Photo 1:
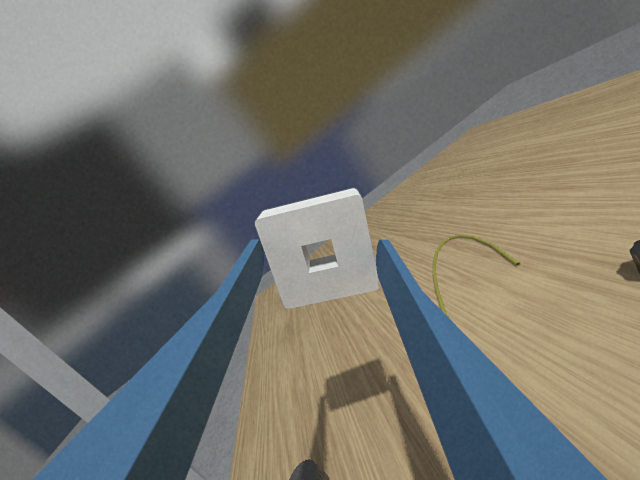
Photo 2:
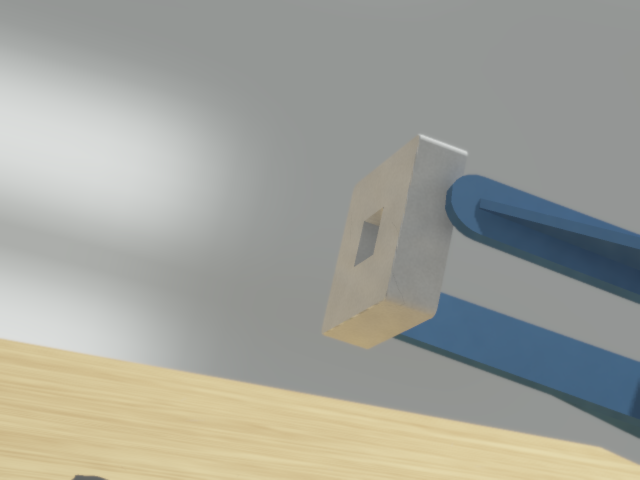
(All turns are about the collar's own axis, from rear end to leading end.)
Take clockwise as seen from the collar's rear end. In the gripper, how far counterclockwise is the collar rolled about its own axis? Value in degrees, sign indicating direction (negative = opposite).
14
